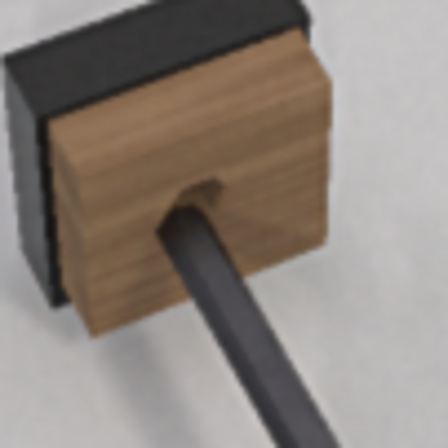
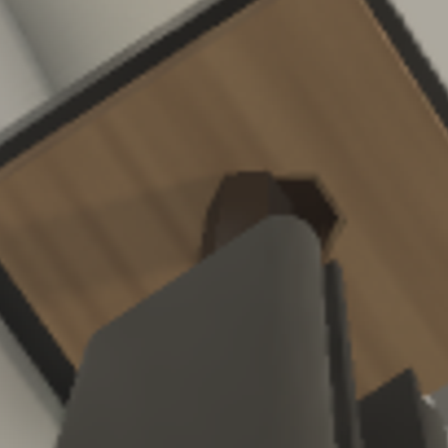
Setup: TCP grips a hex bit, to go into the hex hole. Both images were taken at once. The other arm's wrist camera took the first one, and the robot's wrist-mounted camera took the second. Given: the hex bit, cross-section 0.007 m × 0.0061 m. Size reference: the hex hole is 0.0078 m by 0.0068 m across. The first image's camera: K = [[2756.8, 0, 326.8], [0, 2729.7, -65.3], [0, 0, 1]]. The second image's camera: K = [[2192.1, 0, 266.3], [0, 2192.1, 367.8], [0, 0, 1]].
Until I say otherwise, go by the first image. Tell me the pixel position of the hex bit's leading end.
[178, 219]
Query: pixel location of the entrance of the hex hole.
[198, 201]
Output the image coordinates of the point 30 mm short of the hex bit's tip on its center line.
[284, 405]
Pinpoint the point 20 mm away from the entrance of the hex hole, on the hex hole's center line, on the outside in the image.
[269, 322]
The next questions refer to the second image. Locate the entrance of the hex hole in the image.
[290, 223]
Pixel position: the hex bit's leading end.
[249, 207]
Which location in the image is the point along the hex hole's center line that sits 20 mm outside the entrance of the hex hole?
[292, 284]
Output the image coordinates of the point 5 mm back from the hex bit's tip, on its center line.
[248, 221]
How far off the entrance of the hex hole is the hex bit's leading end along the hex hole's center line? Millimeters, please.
0 mm
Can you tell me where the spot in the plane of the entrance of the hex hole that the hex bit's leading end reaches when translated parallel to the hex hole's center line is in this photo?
[249, 207]
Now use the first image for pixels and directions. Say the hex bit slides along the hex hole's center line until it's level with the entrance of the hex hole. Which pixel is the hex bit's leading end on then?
[178, 219]
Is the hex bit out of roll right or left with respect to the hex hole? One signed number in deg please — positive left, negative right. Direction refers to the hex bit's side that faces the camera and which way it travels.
+1
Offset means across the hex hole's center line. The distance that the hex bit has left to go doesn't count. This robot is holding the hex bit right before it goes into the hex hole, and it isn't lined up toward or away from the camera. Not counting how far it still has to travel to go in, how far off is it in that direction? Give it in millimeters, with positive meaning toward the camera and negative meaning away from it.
-1 mm
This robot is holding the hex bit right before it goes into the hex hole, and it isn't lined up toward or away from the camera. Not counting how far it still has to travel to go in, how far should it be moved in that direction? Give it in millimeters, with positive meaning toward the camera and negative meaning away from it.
+1 mm
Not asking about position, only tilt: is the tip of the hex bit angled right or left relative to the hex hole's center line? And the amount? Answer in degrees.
0 degrees
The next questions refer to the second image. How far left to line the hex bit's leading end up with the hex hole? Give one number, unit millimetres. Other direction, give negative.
-3
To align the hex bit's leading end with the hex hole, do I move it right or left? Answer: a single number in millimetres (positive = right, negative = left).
+3
